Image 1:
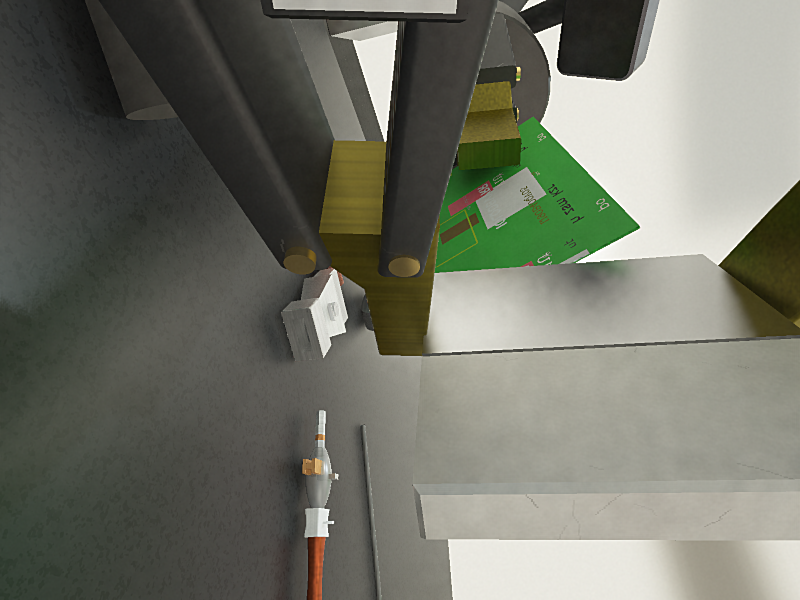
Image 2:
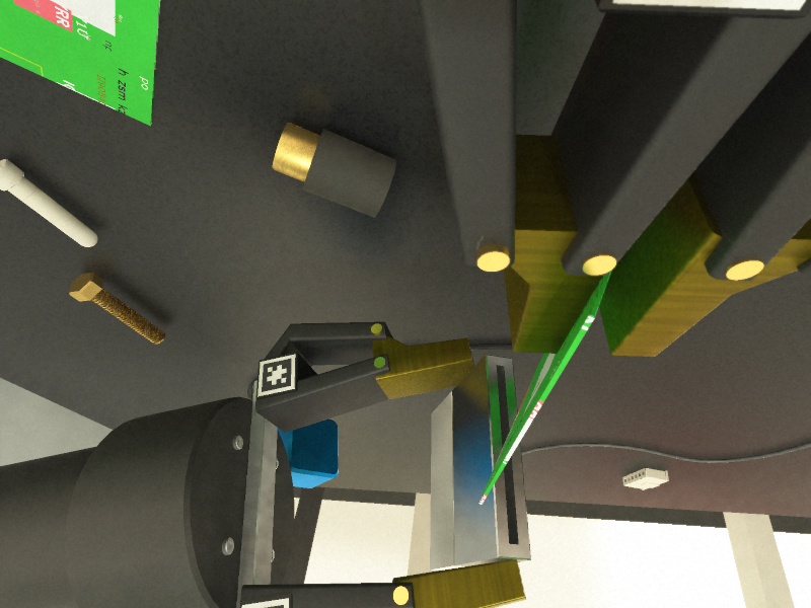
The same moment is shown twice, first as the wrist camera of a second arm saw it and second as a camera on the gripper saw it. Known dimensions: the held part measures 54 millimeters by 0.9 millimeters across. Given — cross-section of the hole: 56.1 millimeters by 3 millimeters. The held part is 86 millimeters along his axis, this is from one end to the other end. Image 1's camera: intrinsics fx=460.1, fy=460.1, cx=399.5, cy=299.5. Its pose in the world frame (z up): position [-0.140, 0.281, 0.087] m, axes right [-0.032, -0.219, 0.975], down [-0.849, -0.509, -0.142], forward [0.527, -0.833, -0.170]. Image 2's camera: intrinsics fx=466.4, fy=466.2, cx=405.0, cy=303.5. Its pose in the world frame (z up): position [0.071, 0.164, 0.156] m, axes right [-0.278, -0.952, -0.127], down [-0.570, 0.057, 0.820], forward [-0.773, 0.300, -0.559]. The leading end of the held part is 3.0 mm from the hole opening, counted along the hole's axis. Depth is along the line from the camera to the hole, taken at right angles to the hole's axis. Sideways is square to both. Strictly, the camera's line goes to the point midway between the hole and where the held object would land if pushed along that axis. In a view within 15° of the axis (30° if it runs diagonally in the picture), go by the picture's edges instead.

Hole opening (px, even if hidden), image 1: [558, 282]
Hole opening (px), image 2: [506, 445]
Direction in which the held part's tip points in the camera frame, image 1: [0.06, 0.61, -0.79]
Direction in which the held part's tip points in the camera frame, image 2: [-0.07, 0.64, 0.76]

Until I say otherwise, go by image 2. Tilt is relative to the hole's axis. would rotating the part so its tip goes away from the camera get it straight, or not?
no

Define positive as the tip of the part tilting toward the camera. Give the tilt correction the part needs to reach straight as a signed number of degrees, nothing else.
5
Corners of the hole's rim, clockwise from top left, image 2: [496, 364], [504, 366], [518, 544], [509, 543]
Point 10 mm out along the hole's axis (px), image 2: [520, 436]
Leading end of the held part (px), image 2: [512, 427]
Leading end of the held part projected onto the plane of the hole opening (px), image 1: [538, 288]

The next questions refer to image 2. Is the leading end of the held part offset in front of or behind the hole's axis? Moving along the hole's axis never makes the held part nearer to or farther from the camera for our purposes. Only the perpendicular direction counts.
Behind

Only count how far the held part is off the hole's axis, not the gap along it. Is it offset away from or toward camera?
Away
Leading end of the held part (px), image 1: [535, 283]

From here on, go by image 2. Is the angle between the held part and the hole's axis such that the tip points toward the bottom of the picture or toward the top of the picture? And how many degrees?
Down, 12 degrees

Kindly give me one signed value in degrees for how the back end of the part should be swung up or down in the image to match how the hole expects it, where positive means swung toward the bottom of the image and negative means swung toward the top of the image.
+12°

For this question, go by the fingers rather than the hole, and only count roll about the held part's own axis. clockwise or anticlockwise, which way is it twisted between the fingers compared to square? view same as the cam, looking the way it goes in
clockwise

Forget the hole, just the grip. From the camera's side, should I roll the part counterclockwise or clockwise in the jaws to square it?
counterclockwise
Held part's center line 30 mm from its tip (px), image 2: [539, 379]

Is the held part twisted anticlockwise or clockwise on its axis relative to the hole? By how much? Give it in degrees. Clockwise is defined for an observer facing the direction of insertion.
Clockwise, 28 degrees

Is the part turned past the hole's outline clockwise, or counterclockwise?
clockwise
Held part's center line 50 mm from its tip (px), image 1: [492, 196]
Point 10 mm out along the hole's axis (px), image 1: [550, 266]
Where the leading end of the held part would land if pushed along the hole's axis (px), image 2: [508, 430]
